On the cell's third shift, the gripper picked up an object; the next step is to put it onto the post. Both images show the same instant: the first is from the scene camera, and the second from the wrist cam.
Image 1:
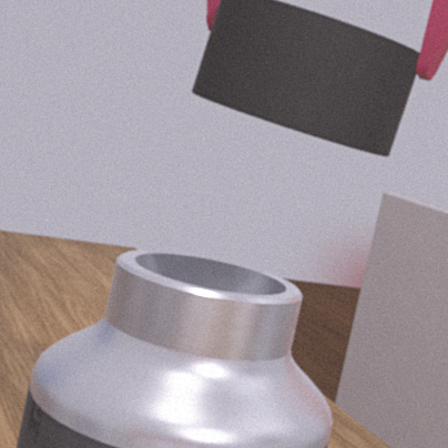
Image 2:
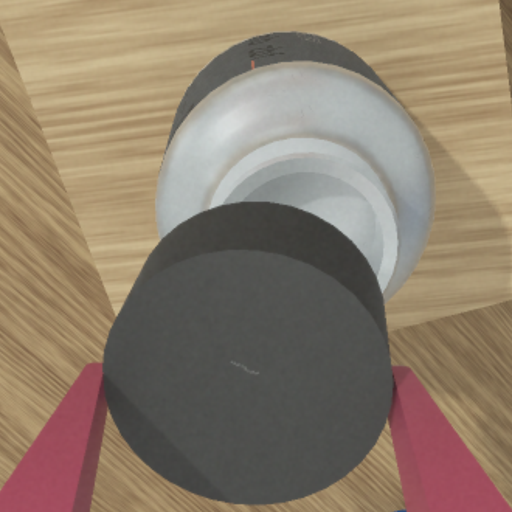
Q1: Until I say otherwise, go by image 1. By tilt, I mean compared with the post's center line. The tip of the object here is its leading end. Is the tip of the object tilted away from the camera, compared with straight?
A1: Yes
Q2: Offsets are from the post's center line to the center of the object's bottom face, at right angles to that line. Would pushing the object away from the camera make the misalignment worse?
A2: No
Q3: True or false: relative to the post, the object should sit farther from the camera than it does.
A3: True
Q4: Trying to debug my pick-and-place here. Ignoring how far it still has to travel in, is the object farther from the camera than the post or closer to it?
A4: Closer
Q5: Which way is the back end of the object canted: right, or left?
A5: It's canted right.
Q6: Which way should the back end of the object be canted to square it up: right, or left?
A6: It should be canted left.
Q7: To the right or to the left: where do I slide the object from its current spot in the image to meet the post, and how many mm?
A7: To the left, 11.1 mm
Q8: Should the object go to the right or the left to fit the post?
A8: It should go to the left.
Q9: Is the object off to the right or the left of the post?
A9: It's off to the right.
